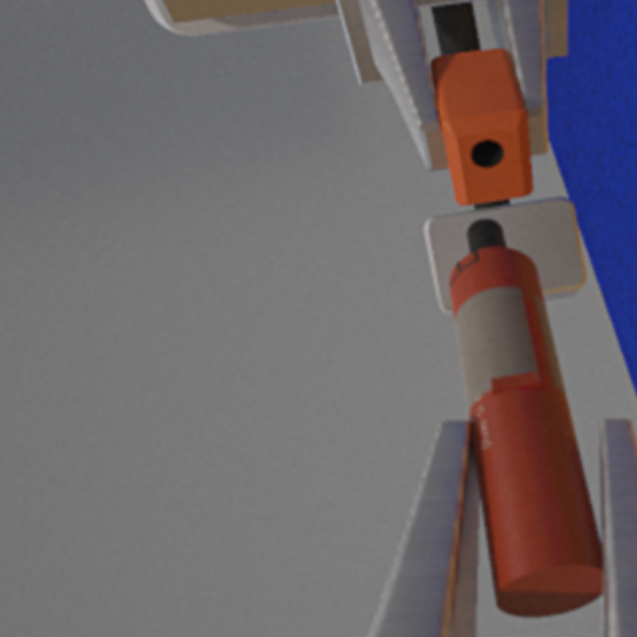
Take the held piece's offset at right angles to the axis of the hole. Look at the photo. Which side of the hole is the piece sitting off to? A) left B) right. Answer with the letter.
A
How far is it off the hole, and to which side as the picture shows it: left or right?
4 mm to the left
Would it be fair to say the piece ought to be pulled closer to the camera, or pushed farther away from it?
pushed
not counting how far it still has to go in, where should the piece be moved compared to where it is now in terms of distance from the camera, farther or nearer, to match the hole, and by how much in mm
farther, 6 mm
